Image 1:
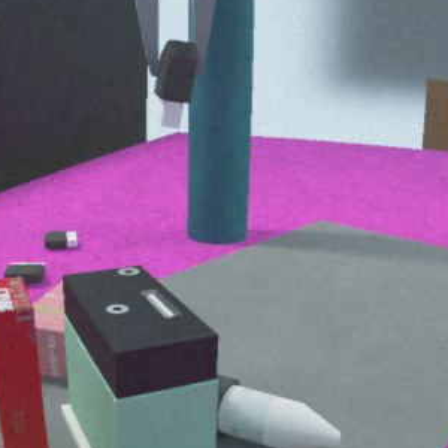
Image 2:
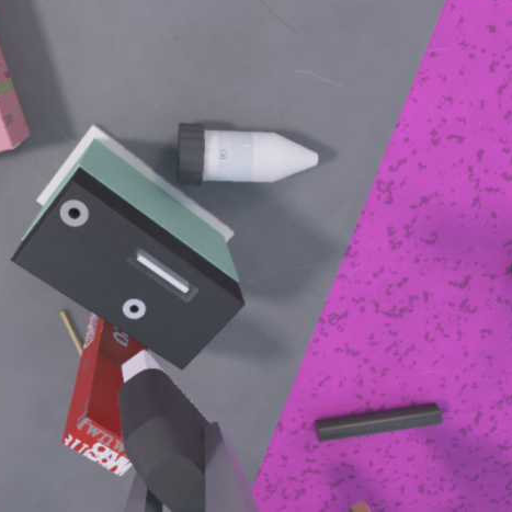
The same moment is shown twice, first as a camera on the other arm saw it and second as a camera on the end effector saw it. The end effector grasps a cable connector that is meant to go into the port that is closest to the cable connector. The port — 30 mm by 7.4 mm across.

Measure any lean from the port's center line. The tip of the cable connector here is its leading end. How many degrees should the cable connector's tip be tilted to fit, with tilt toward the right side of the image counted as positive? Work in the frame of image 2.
8.5°
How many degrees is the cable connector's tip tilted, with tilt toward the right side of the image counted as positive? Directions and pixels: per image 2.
-8.5°
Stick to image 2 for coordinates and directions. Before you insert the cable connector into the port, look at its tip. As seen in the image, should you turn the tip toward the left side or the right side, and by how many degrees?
The right side, 8.5 degrees
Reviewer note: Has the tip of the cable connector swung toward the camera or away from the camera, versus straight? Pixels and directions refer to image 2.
The tip has swung 3.4° away from the camera.
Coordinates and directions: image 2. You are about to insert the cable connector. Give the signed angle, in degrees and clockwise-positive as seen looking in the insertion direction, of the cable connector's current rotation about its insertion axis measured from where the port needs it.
+16.7°
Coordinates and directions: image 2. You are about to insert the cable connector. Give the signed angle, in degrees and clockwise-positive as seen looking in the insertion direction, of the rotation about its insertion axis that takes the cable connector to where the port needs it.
-16.7°
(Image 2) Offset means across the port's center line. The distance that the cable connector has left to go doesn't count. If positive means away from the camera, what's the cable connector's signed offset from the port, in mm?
-4.1 mm
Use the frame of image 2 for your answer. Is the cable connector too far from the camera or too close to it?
Too close to the camera, by 4.1 mm.
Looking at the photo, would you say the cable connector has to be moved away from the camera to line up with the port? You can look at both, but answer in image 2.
Yes
